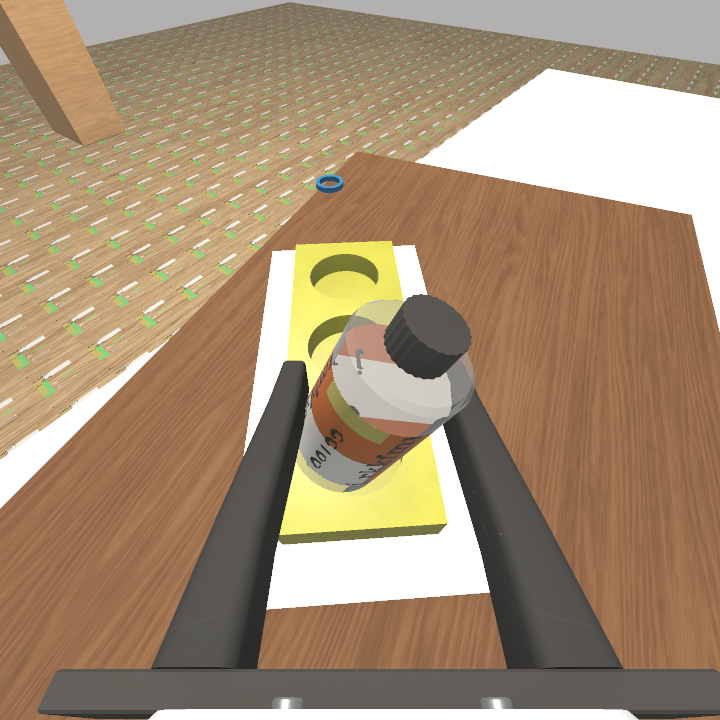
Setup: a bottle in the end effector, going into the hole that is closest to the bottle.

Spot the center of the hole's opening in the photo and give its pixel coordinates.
(354, 444)
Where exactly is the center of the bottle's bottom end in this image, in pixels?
(337, 443)
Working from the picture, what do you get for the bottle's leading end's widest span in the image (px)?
88 px
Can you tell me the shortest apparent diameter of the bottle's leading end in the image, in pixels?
78 px
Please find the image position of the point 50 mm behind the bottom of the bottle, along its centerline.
(384, 387)
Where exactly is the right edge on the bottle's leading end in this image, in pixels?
(377, 446)
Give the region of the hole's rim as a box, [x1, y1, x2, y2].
[304, 401, 403, 495]
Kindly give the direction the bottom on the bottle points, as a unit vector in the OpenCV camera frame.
[-0.37, 0.57, 0.73]
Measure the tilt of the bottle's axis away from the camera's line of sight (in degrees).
30 degrees
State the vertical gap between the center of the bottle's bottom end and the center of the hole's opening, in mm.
20.5 mm
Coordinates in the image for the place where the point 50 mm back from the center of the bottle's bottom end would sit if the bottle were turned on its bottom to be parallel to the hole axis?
(329, 384)
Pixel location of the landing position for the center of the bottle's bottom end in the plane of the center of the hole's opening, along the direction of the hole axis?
(339, 460)
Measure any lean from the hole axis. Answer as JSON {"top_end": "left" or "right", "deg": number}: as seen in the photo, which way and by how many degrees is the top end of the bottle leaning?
{"top_end": "right", "deg": 22}
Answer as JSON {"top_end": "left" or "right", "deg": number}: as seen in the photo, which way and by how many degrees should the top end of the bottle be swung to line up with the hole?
{"top_end": "left", "deg": 22}
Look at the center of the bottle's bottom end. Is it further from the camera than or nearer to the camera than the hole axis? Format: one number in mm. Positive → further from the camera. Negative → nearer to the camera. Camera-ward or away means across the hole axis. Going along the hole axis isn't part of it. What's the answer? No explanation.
-7.5
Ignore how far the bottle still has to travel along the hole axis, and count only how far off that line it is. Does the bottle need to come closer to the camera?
No.
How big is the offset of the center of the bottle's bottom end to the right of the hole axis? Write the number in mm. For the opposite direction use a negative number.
-7.8
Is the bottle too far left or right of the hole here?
left
